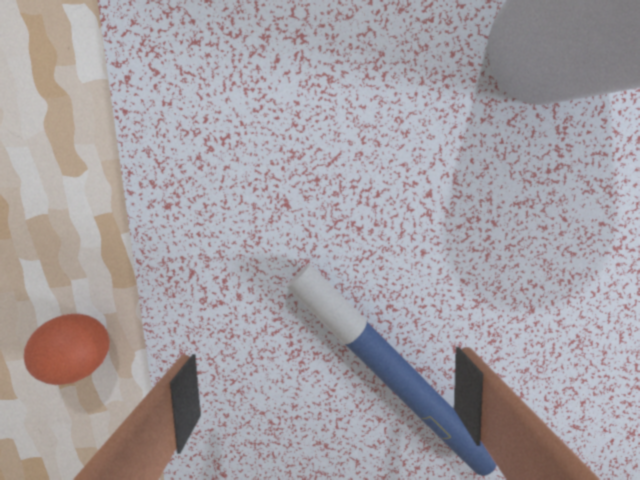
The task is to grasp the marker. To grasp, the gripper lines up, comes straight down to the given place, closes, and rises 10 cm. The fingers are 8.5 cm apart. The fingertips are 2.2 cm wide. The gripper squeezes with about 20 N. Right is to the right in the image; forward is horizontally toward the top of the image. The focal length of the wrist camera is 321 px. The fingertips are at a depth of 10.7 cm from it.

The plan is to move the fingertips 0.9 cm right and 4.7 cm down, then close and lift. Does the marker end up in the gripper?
No
